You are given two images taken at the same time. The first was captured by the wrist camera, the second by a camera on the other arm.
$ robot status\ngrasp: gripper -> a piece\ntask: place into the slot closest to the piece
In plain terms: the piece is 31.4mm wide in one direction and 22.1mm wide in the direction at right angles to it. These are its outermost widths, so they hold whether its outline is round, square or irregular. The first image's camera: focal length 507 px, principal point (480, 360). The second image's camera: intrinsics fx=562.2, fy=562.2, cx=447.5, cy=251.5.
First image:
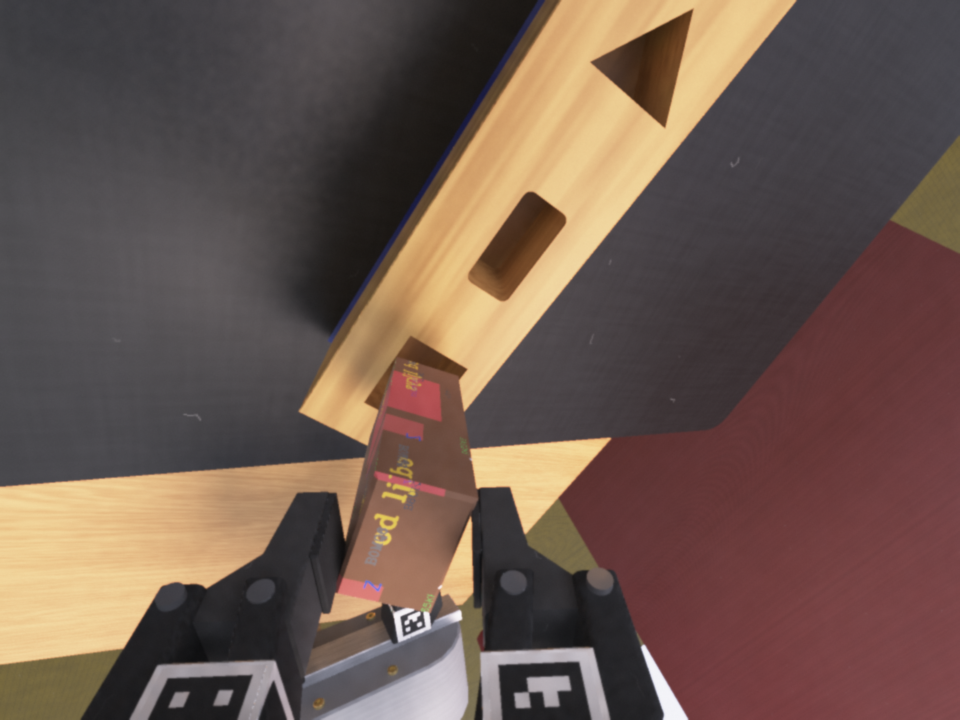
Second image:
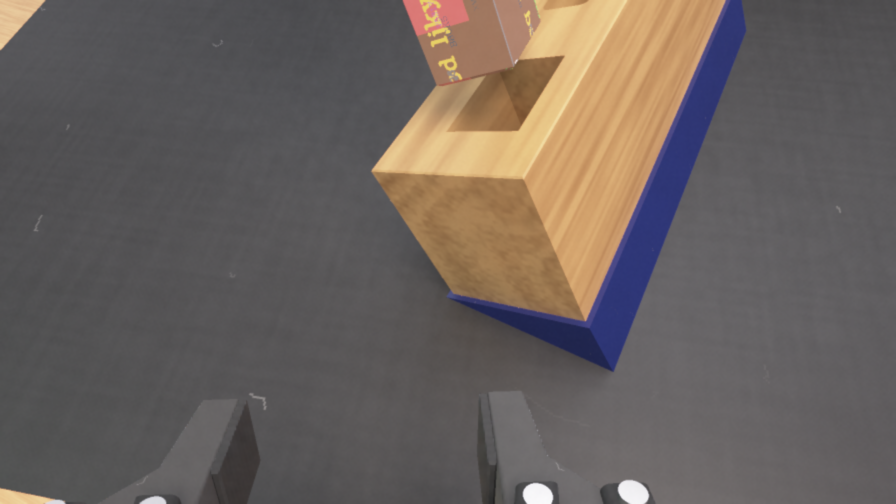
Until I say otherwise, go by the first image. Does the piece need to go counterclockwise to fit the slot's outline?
No
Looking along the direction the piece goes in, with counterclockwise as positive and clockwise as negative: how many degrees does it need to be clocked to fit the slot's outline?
-14°
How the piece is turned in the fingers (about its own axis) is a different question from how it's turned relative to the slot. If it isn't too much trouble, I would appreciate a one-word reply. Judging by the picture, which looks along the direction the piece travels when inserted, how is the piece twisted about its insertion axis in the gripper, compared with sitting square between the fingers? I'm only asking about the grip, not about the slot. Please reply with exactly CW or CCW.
CW
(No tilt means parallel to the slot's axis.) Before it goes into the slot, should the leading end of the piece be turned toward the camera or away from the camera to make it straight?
toward
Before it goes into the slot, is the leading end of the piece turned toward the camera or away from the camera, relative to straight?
away
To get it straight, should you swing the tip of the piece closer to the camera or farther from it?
closer
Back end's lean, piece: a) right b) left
a
